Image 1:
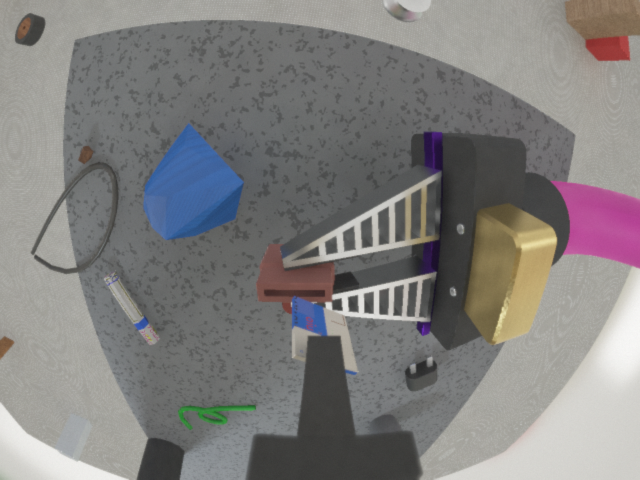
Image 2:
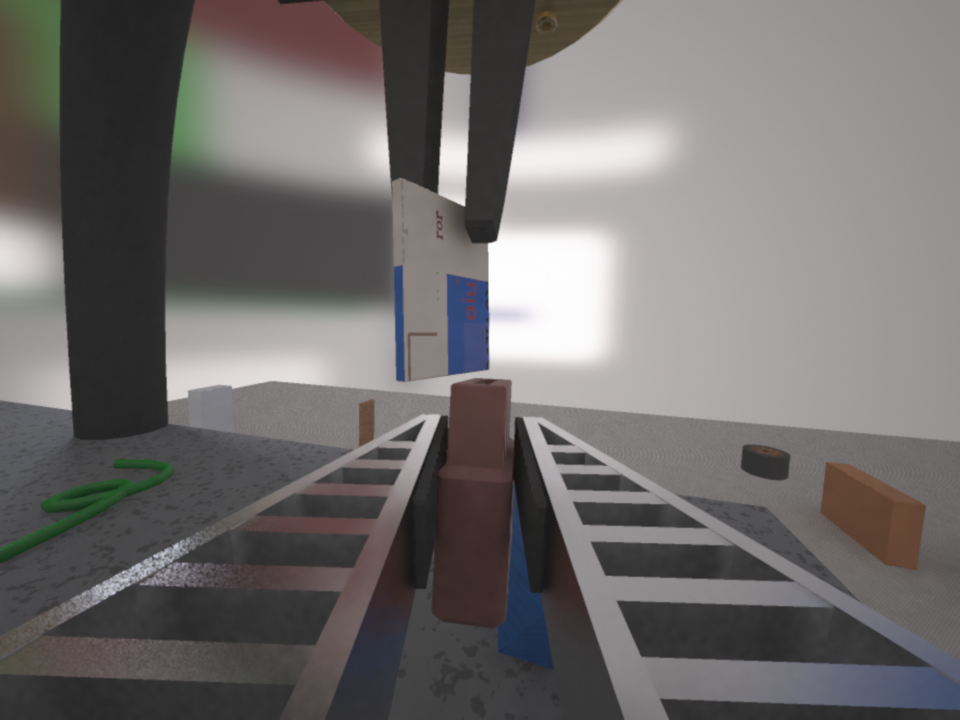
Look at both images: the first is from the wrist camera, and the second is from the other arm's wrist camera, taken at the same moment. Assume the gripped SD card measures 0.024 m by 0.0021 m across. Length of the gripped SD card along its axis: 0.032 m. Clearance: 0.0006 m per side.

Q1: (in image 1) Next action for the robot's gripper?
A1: Tilt the gripped SD card's rear end 5° left and 2° to the near side, pivoting on its leading end. Twist it 29° counterclockwise, as seen from its rear end. Shift the gripped SD card 10.7 mm left and 5.3 mm to the near side. Then slide it straight in.

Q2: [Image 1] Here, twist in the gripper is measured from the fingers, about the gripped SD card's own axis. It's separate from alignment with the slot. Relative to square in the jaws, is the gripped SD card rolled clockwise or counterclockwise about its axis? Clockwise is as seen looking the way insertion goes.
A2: Clockwise
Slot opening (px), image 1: [294, 293]
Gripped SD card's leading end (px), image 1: [318, 307]
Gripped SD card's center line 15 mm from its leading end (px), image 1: [322, 331]
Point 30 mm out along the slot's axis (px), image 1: [286, 343]
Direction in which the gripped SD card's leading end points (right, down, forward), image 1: [-0.08, -0.41, 0.91]
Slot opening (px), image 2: [487, 381]
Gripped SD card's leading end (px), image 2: [448, 374]
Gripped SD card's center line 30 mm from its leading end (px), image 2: [446, 211]
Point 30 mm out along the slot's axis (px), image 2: [493, 241]
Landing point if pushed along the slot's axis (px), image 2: [448, 381]
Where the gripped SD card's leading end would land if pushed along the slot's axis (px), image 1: [318, 305]

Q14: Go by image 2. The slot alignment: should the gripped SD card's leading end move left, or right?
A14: Right

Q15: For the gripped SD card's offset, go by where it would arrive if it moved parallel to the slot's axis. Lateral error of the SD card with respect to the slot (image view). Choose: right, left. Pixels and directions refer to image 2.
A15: Left
